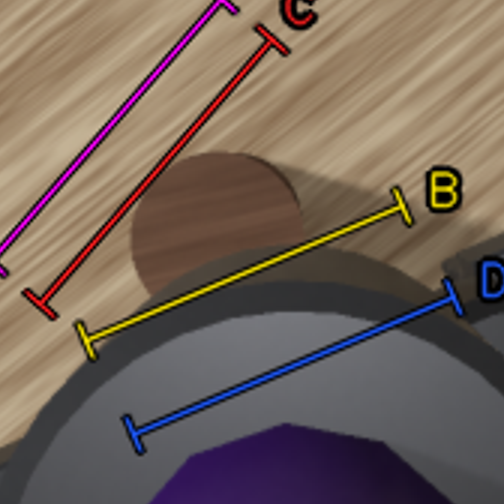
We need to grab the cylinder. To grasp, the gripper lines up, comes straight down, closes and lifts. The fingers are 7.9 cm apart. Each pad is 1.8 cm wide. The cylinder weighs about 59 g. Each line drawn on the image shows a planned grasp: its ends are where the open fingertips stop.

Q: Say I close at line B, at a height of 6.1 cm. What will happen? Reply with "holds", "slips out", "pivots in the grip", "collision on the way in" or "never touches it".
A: holds
